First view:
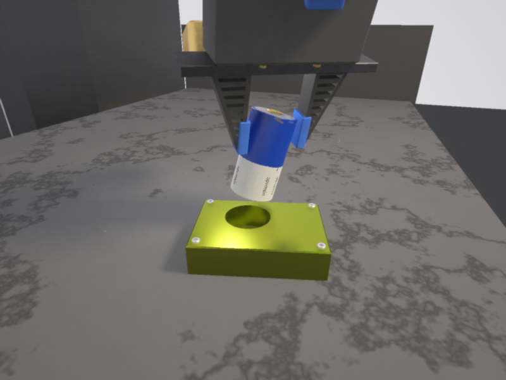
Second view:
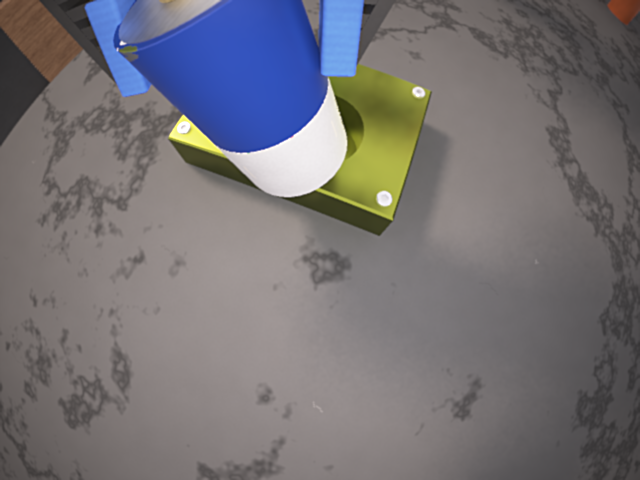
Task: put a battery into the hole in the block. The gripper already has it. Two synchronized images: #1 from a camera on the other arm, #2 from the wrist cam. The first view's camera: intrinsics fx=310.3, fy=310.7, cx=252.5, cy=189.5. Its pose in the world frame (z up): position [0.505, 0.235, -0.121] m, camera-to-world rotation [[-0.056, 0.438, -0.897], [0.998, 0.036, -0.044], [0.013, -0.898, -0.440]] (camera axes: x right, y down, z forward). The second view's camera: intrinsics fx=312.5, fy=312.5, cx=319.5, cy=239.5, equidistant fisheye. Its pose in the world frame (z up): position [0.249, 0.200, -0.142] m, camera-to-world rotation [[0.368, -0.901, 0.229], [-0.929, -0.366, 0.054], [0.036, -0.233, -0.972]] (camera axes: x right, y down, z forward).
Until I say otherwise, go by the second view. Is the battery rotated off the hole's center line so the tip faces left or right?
right
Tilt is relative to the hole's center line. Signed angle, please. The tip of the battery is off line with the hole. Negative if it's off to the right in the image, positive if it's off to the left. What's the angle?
-15.3°
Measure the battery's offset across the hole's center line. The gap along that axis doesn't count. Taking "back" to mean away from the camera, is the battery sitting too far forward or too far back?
too far forward
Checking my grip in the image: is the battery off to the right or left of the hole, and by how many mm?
Left, 8.2 mm
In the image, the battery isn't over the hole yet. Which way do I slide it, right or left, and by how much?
Right, 8.2 mm
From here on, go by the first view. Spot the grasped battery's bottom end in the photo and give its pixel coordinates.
[251, 191]
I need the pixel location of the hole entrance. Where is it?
[247, 216]
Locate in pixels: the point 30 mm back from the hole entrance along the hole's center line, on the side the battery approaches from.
[248, 178]
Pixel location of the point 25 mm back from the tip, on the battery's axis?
[260, 161]
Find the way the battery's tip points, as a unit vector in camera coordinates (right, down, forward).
[-0.27, 0.90, 0.36]
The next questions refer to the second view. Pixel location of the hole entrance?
[318, 126]
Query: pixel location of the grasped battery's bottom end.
[294, 148]
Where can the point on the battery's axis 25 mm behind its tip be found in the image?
[264, 99]
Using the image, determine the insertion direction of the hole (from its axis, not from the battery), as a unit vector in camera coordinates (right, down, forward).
[-0.04, 0.23, 0.97]
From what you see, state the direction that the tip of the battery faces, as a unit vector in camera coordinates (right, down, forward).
[0.23, 0.24, 0.94]
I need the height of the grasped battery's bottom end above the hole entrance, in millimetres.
11.1 mm
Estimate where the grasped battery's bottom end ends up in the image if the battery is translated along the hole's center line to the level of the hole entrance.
[295, 164]
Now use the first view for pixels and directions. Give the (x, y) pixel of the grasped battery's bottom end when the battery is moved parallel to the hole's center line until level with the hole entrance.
[251, 204]
